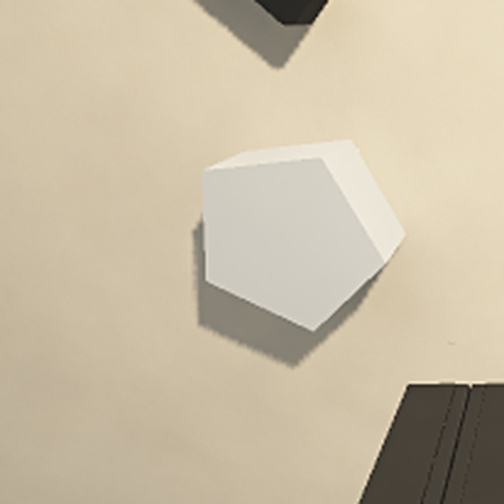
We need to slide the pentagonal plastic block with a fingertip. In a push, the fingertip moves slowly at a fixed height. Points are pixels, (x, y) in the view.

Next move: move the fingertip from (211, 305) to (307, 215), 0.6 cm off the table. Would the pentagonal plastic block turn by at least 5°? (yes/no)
yes
